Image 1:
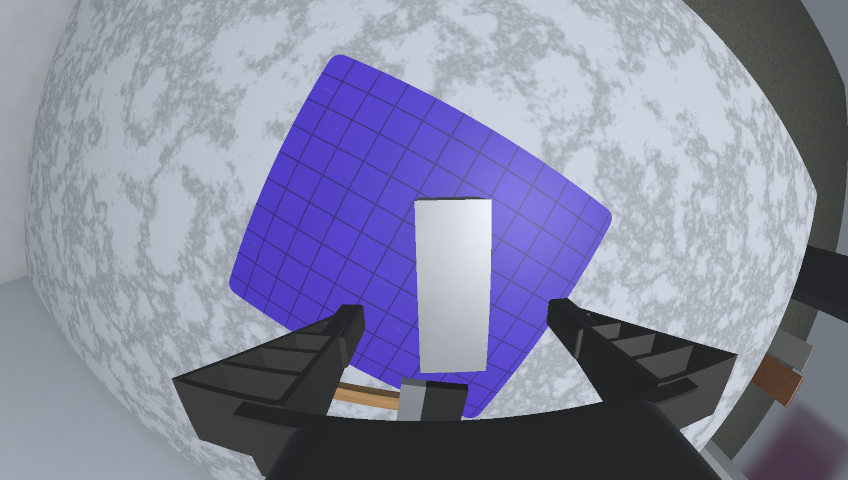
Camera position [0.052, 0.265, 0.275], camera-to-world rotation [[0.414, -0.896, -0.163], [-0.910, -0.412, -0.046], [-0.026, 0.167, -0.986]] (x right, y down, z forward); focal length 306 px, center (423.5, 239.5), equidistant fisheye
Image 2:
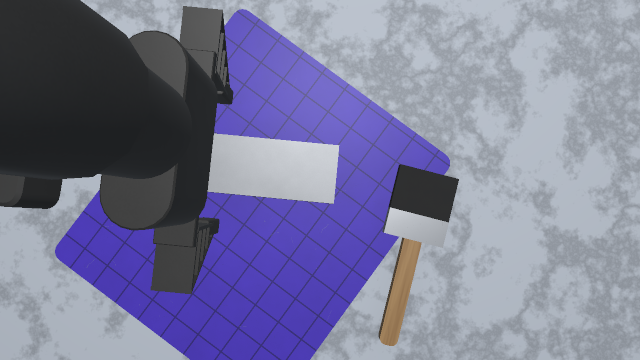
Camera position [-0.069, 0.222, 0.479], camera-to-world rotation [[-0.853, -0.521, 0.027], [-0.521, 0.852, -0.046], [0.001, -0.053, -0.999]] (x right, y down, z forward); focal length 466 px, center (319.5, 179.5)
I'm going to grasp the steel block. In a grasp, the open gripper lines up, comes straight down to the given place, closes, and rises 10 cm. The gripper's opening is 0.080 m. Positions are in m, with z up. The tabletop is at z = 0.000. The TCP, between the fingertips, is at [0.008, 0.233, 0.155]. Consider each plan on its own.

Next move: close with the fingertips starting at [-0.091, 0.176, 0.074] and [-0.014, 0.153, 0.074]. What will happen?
The fingers miss it, and close on air.

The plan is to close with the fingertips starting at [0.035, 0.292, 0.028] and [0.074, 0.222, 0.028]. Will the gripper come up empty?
Yes.

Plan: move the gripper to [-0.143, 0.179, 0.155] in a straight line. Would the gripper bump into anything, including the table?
No.
